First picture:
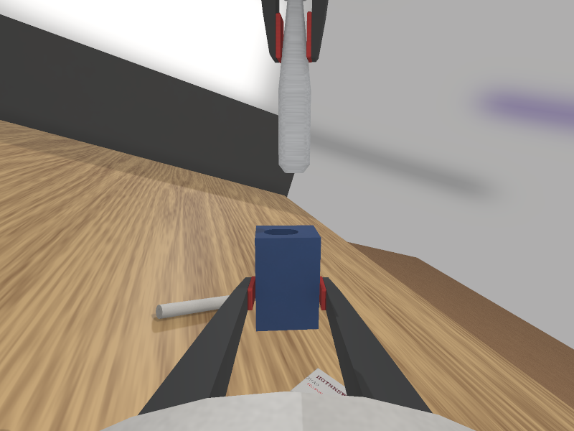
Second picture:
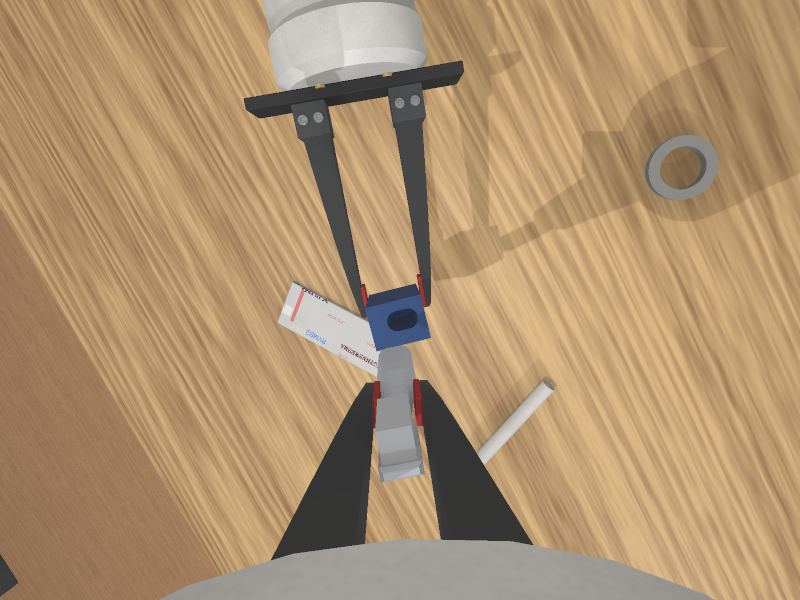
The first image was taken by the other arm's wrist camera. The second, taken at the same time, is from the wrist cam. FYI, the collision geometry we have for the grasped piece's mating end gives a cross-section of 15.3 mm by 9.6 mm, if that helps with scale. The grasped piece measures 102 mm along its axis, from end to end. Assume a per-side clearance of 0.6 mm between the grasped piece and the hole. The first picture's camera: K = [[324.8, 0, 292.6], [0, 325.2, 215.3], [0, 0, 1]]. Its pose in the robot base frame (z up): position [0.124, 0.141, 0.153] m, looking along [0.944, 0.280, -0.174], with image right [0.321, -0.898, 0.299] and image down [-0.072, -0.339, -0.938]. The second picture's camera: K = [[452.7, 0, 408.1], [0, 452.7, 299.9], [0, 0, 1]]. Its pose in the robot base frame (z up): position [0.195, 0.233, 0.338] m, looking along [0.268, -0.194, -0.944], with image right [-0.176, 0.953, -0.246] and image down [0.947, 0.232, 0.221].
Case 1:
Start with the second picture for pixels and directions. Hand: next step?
Turn the grasped piece 4 deg counterclockwise, as seen from its rear end. Shift the grasped piece 4.3 mm right and 10.6 mm up in the image. Then push it straight in.

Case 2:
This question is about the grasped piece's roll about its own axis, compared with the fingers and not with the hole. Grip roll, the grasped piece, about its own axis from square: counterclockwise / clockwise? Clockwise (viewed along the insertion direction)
Counterclockwise

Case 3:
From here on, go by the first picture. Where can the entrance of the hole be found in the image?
(281, 231)

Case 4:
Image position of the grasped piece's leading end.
(294, 172)

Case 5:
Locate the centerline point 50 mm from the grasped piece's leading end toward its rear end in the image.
(294, 63)

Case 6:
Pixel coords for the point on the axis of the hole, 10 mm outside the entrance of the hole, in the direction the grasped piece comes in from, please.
(281, 211)

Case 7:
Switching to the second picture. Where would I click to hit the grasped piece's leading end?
(394, 354)

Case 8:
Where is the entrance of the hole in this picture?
(402, 319)

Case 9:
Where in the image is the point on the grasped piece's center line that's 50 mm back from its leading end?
(397, 394)

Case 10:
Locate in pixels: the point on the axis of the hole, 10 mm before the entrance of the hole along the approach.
(403, 323)

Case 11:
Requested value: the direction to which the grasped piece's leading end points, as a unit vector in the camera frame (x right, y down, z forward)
[-0.05, -0.17, 0.98]

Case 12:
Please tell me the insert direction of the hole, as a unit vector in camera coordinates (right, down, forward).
[-0.04, -0.16, 0.99]

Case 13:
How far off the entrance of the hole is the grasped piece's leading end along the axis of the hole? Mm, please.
27.5 mm

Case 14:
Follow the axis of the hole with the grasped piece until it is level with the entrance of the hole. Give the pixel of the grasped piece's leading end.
(394, 339)

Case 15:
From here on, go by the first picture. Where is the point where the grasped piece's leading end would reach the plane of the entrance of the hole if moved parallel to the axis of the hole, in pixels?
(293, 227)
